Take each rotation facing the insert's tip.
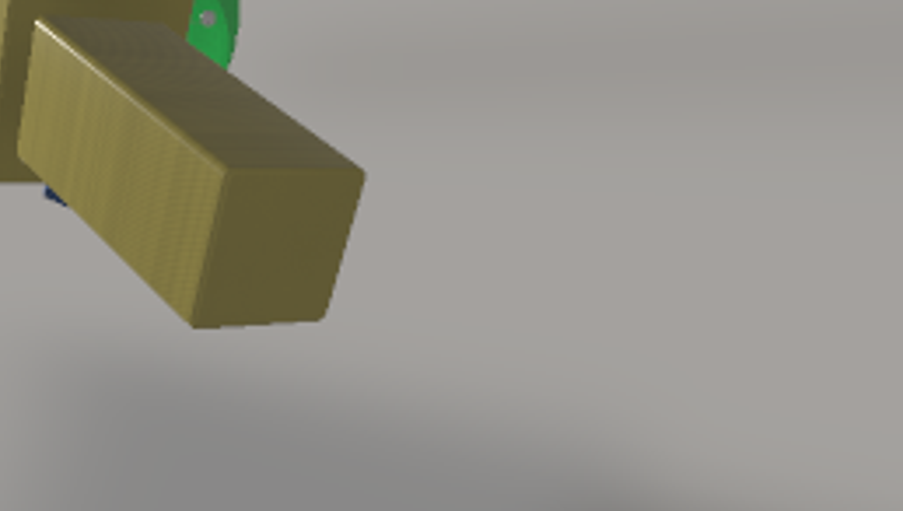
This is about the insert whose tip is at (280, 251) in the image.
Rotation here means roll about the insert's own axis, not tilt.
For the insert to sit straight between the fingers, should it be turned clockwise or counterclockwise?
Clockwise
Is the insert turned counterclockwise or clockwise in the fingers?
Counterclockwise
